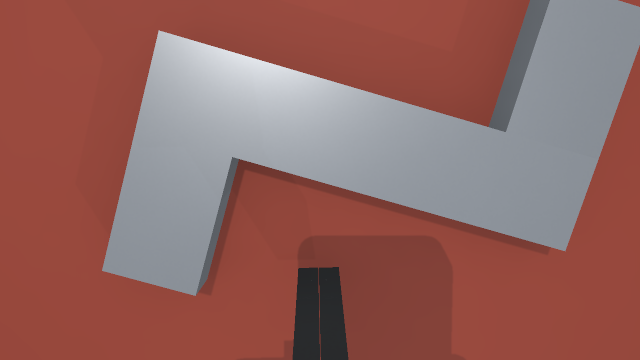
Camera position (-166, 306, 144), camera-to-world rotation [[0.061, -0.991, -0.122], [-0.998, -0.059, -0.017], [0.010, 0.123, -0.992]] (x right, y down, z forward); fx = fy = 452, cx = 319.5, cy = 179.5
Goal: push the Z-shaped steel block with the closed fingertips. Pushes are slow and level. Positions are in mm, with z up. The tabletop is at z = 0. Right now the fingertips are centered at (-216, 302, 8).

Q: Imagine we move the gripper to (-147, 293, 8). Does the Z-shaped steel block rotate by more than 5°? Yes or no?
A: Yes

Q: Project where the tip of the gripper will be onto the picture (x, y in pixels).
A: (363, 59)

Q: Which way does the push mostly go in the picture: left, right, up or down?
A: up
